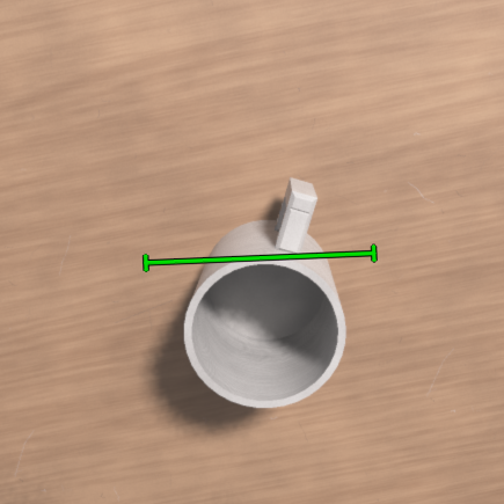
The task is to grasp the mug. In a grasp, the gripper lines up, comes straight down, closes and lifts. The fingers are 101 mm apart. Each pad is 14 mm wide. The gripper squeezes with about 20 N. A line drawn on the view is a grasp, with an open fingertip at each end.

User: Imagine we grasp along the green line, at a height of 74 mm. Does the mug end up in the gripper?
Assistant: No
